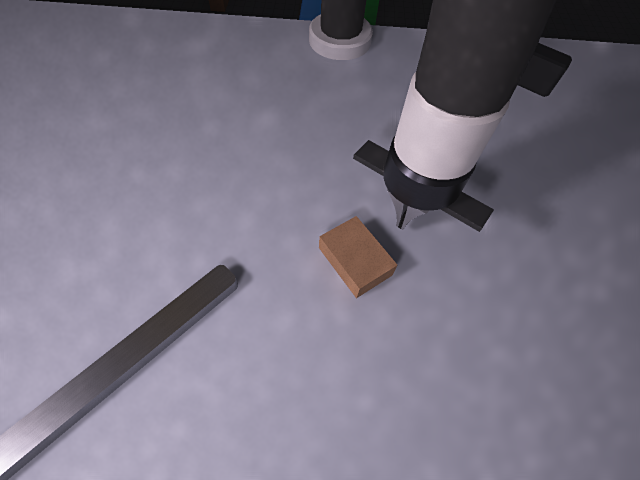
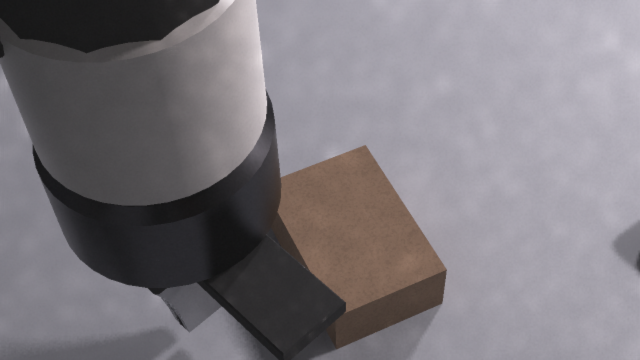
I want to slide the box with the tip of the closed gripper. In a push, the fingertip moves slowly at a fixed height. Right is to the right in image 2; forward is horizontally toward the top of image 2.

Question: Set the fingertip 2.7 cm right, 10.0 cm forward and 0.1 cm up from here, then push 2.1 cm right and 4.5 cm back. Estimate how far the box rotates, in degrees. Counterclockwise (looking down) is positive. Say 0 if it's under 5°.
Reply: 0
